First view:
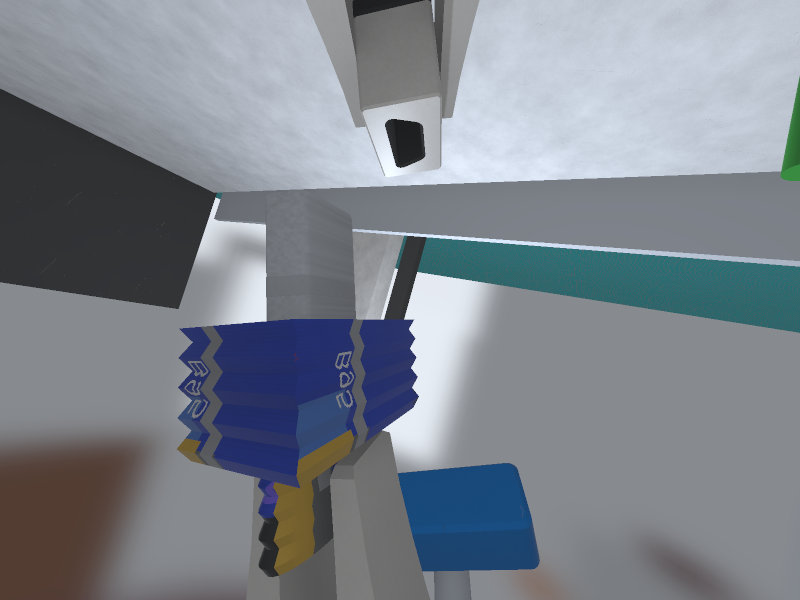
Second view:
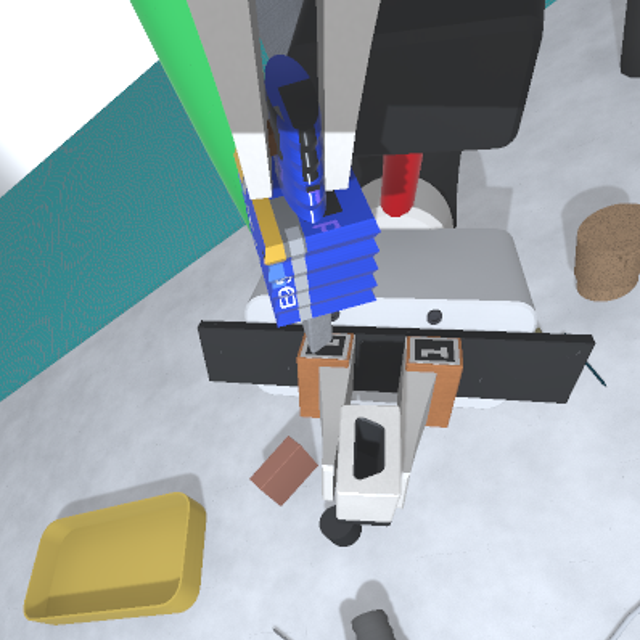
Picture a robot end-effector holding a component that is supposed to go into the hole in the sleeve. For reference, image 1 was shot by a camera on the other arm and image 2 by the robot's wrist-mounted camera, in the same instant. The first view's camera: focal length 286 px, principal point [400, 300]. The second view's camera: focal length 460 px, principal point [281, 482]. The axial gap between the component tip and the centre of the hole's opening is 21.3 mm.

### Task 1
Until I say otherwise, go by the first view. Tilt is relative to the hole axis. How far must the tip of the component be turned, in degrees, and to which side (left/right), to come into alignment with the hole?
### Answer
2 degrees, left

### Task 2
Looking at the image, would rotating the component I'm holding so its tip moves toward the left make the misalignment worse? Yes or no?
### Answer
No

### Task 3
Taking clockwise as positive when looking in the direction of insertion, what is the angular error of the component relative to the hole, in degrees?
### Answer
-18°

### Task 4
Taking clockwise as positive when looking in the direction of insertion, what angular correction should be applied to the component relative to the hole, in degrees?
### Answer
18°

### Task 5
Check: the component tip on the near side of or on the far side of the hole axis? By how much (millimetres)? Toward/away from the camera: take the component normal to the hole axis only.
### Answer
Near side, 17.0 mm

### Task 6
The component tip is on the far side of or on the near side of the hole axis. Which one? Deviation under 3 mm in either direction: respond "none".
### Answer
Near side
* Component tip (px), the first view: [318, 208]
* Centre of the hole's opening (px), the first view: [407, 144]
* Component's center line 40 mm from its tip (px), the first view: [326, 473]
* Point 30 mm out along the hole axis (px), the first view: [420, 274]
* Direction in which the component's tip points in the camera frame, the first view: [-0.06, -0.99, 0.10]
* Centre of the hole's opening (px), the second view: [369, 447]
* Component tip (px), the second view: [315, 325]
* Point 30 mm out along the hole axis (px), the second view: [379, 375]
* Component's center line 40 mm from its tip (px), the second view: [295, 138]
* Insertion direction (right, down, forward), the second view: [0.11, 0.40, 0.91]
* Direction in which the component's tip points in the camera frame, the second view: [0.14, 0.40, 0.90]
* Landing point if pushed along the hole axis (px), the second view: [318, 380]
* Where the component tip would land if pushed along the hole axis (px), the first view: [310, 84]
